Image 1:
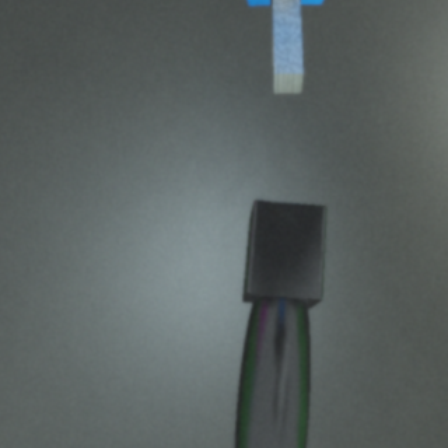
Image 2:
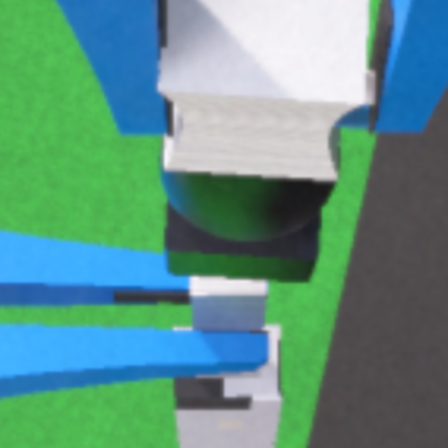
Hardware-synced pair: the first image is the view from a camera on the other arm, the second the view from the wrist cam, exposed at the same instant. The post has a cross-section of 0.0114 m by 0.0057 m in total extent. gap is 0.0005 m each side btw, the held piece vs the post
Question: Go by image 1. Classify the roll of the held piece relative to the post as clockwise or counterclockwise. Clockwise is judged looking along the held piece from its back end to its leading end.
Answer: Clockwise
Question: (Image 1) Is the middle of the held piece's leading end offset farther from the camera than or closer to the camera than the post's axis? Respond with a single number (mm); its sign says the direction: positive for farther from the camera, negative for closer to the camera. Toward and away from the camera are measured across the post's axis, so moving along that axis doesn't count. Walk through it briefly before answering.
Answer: Image 1: leading end at (286, 212), post at (288, 83)
Image 2: leading end at (241, 229), post at (228, 275)
Let g be the gap along the axis, d the offset away from image 1's camera, and s the offset to the right in image 1
s ≈ -1.2 mm
In image 1 it looks 25.3 mm out along the axis: 0.93 g + 0.36 d = 25.3
In image 2 it looks 1.6 mm across the axis (right is positive): 1.0 d - 0.06 s = 1.6
Solving: g = 26.6 mm, d = 1.5 mm
=> 1.5
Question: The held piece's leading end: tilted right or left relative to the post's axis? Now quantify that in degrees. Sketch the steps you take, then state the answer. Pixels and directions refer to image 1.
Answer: Leading end at (286, 212)
30 mm back along its center line: (274, 378)
If it were straight, that would be at (291, 378)
The difference has a component of 16.4 px left
At about 5.52 px/mm, that's 16.4 / 5.52 = 3.0 mm
Its back end leans asin(3.0 / 30) = 6° that way, so its leading end points right
=> Right, 6°
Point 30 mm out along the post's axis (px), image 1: (293, 228)
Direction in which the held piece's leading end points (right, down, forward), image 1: [0.08, -0.91, 0.41]
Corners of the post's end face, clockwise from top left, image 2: (190, 257), (266, 256), (267, 293), (190, 294)
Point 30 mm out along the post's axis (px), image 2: (229, 212)
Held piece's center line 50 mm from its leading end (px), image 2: (253, 131)
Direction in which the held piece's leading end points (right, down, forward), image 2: [-0.04, 0.23, 0.97]
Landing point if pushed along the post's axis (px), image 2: (239, 283)
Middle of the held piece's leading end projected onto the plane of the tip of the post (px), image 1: (282, 86)
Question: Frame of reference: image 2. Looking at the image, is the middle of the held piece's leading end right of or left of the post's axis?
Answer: Right
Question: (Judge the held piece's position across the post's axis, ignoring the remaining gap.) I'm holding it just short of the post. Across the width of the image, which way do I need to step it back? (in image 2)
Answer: To the left.
